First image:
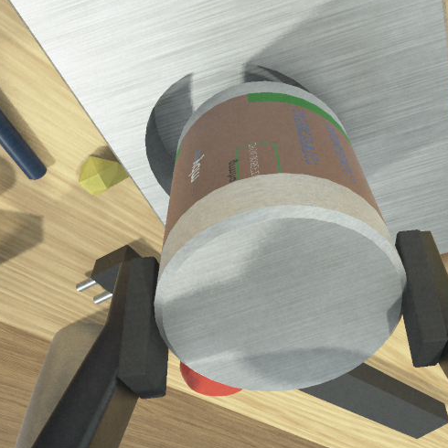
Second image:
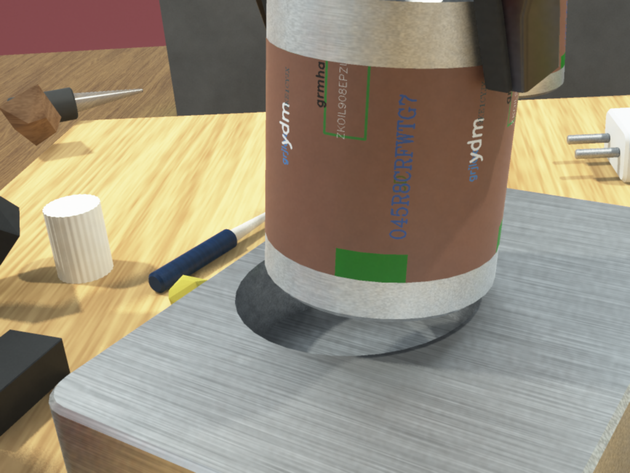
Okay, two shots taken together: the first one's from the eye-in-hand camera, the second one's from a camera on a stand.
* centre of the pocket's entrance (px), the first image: [243, 156]
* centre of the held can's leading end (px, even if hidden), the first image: [266, 165]
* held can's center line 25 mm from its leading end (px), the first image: [271, 200]
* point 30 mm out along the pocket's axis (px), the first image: [242, 203]
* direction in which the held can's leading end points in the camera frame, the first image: [-0.17, -0.63, 0.75]
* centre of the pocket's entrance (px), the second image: [357, 286]
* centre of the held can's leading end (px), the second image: [378, 268]
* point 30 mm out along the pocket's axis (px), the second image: [351, 193]
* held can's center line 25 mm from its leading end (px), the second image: [384, 186]
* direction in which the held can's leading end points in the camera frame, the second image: [-0.03, 0.91, 0.41]
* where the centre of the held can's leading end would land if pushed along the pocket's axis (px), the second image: [380, 295]
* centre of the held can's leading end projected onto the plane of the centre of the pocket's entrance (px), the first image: [265, 153]

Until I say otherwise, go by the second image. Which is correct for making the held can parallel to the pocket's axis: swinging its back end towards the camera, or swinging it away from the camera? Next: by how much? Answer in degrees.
1.3° towards

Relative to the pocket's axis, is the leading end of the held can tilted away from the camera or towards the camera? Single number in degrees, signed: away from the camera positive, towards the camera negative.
-1.3

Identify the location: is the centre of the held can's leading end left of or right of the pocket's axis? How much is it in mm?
6.4 mm right

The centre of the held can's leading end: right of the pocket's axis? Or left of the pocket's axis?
right

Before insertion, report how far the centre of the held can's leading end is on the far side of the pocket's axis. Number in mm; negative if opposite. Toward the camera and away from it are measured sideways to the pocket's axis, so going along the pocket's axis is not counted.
-5.7

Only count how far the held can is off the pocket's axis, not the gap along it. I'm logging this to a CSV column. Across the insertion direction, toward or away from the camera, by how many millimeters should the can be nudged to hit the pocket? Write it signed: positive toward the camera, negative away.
-5.7

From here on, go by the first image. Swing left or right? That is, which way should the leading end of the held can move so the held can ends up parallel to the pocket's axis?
right

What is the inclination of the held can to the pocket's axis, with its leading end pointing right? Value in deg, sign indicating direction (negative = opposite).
-2.7
